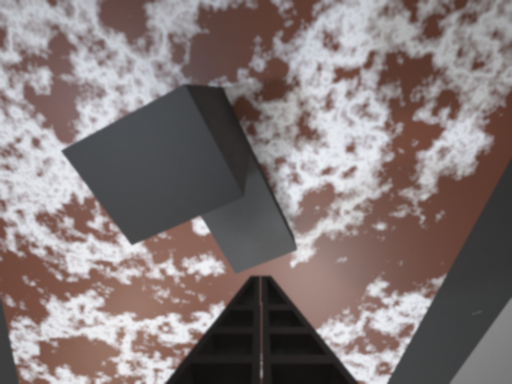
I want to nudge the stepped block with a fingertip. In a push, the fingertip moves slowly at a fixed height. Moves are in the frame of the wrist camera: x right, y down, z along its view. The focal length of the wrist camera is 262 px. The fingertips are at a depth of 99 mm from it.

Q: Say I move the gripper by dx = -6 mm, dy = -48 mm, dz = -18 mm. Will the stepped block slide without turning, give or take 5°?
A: No

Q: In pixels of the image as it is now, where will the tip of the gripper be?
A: [242, 156]

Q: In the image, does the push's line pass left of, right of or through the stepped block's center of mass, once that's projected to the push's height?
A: Right of it

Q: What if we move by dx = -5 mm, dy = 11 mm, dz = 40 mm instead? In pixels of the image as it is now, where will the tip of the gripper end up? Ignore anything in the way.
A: [250, 280]

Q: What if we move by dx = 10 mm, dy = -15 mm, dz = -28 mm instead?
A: [299, 272]

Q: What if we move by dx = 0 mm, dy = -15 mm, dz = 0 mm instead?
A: [260, 249]

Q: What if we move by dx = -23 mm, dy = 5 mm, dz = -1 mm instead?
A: [198, 302]
